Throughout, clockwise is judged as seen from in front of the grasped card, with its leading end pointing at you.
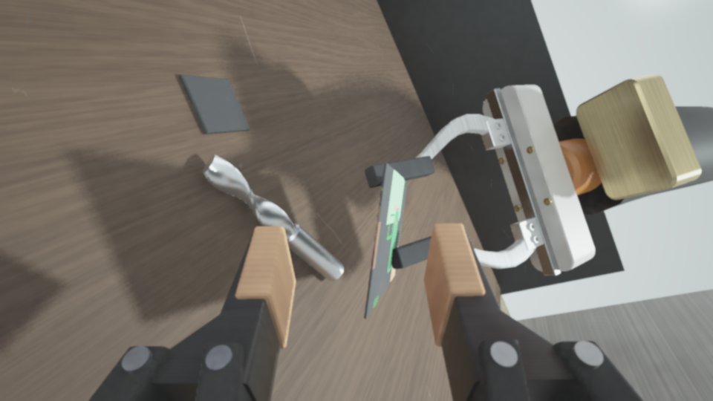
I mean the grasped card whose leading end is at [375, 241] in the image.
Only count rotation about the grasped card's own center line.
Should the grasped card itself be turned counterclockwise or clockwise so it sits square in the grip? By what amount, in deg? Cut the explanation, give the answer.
24.0 degrees counterclockwise
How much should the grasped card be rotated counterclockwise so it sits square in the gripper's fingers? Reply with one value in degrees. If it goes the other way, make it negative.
24.0
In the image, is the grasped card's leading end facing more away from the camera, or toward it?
Toward
